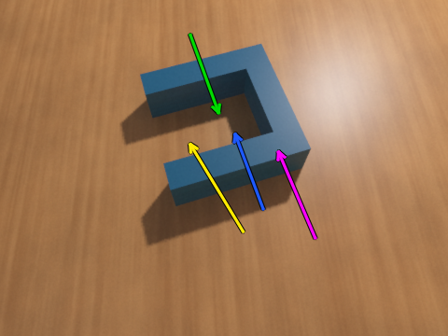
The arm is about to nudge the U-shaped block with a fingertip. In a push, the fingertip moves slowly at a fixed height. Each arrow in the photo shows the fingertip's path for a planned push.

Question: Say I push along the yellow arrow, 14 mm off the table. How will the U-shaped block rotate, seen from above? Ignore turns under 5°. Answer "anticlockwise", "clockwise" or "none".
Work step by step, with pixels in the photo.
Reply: The push goes from (243, 231) to (190, 144).
In the photo, it goes mostly up.
The center of mass is at (231, 118).
The push's line passes left of the center of mass.
Pushing up, left of the center of mass, turns it clockwise.
Answer: clockwise
